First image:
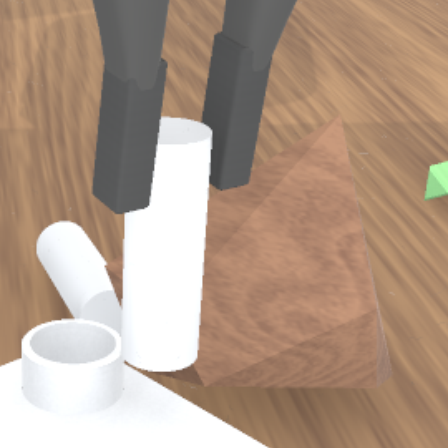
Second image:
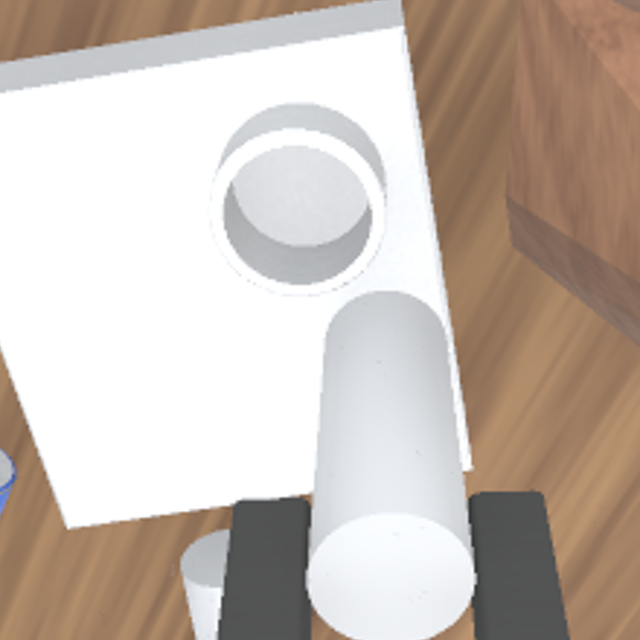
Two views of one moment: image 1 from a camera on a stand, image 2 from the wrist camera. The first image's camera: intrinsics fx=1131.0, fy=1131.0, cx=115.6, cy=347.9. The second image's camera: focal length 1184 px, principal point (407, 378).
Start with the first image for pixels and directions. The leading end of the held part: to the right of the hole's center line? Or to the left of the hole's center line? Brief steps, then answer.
Leading end at (159, 352), hole at (73, 342)
Gap along the axis ≈ 2.7 mm
Pushed straight in, it lands at (158, 363)
Its miss has a component of 86.2 px to the right
Scale that way ≈ 4.8 px/mm
Offset = 86.2 / 4.8 = 18.0 mm
Answer: right

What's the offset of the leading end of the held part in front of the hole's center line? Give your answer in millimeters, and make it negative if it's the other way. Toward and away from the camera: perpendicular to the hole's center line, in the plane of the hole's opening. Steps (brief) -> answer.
The first image: leading end at (159, 352), hole at (73, 342)
The second image: leading end at (385, 346), hole at (297, 217)
Let g be the gap along the axis, d the offset away from the first image's camera, and s the offset to the right in the first image
s ≈ 18.0 mm
In the first image it looks -1.9 mm out along the axis: 0.87 g + 0.48 d - 0.02 s = -1.9
In the second image it looks 14.4 mm out along the axis: 0.37 g - 0.85 d + 0.37 s = 14.4
Solving: g = 2.6 mm, d = -8.0 mm
Answer: 8.0

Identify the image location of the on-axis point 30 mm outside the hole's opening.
(73, 210)

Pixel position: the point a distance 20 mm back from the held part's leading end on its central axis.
(163, 263)

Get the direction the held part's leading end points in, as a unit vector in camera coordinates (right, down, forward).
[-0.02, 0.87, 0.49]

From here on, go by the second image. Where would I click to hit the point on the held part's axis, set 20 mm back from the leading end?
(387, 429)

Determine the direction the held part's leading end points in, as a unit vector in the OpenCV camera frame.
[-0.03, -0.49, 0.87]

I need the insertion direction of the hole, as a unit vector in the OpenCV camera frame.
[-0.03, -0.49, 0.87]

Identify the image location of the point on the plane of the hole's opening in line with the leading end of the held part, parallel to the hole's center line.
(385, 336)

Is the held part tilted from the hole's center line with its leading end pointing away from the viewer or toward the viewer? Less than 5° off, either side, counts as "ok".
ok

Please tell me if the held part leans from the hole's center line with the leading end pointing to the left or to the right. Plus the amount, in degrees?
0°

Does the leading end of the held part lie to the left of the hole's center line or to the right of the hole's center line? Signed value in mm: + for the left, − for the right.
-11.7

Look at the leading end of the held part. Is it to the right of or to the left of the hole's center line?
right
